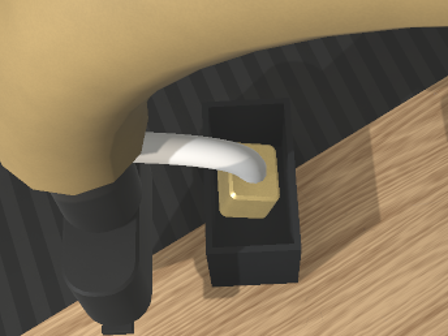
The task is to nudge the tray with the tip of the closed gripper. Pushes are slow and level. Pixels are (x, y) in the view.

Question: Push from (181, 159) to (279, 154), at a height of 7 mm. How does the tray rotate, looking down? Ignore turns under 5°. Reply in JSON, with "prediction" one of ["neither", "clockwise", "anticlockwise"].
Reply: {"prediction": "clockwise"}
